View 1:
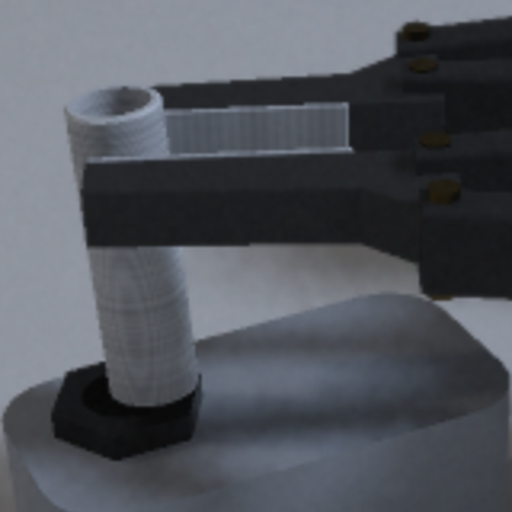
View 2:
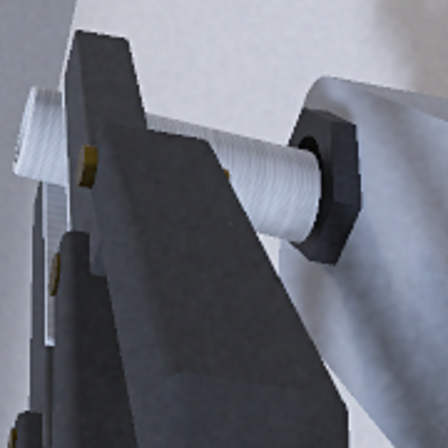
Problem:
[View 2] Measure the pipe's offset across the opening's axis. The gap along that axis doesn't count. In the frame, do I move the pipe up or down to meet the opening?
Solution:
up

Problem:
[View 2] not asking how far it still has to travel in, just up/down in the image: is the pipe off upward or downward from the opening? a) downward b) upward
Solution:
a

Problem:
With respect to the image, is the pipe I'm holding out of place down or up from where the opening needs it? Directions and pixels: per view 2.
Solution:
down

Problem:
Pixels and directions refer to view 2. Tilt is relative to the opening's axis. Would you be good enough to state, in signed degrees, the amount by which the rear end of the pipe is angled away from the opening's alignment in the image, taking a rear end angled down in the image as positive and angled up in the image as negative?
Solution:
-3°

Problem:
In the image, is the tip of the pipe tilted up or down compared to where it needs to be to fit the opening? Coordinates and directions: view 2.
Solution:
down

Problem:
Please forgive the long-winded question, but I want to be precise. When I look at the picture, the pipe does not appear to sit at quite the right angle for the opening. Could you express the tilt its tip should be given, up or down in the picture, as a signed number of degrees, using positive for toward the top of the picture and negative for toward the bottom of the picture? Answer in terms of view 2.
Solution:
+3°

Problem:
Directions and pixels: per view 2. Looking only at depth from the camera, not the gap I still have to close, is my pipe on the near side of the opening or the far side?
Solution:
It's on the near side.

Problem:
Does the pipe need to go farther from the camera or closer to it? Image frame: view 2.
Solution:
Farther from the camera, by 4 mm.
